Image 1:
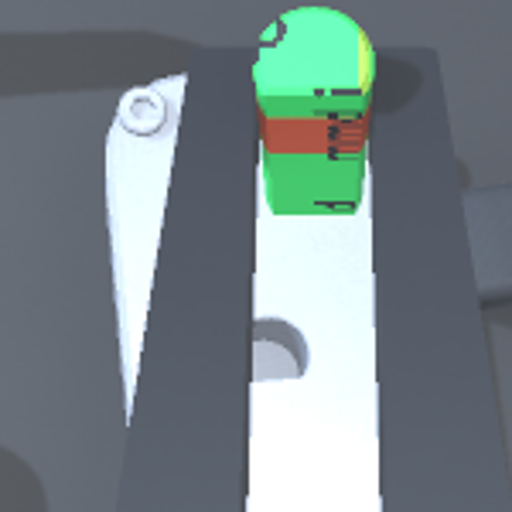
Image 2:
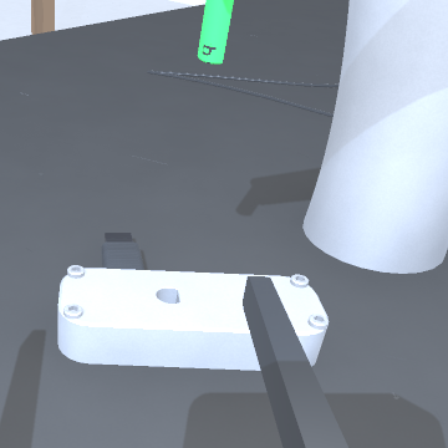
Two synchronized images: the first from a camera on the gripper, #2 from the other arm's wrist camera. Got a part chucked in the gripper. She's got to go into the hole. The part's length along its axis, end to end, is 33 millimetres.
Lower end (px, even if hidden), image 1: [314, 189]
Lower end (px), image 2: [212, 59]
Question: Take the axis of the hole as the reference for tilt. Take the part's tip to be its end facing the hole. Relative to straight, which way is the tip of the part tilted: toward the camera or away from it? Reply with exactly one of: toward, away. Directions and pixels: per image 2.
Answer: away
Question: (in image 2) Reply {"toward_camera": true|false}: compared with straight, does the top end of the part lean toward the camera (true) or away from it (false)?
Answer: {"toward_camera": true}
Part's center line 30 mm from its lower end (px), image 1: [314, 76]
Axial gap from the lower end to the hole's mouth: 82 mm
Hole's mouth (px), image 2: [170, 295]
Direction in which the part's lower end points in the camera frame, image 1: [0.00, 0.31, 0.95]
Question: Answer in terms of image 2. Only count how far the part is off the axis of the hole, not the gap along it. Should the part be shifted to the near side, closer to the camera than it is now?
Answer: No
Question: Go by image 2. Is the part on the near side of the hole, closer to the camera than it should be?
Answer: Yes
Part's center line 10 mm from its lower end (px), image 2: [219, 21]
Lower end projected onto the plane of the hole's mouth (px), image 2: [177, 299]
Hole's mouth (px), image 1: [270, 355]
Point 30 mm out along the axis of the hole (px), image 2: [180, 220]
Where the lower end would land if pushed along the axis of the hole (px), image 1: [251, 374]
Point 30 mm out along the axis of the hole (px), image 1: [290, 300]
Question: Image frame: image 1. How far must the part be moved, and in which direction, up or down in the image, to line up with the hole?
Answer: 3 mm up
